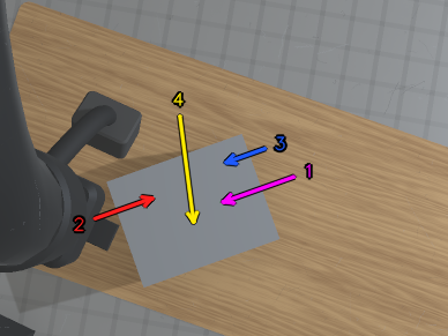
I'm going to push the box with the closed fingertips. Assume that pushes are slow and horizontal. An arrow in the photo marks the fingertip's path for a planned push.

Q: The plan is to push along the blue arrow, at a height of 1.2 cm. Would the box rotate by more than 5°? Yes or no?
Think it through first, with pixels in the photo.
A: The push goes from (264, 148) to (226, 162).
In the photo, it goes mostly left.
The center of mass is at (193, 210).
The push's line passes above the center of mass.
Pushing left, above the center of mass, turns it counterclockwise.
Answer: Yes
